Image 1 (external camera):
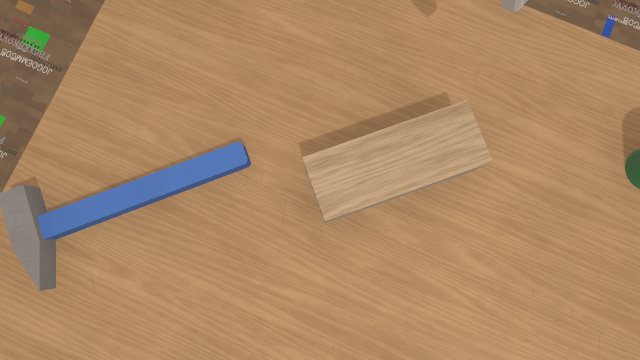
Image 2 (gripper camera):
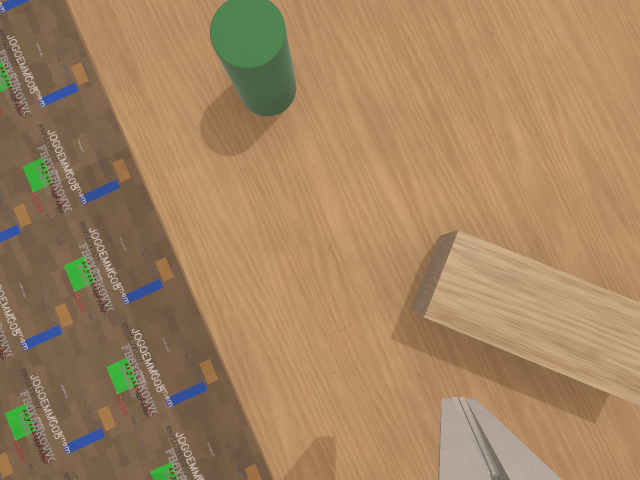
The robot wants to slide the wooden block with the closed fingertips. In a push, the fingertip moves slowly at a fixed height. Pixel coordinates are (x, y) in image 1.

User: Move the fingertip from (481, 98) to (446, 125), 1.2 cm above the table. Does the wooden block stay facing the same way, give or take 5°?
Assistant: Yes.
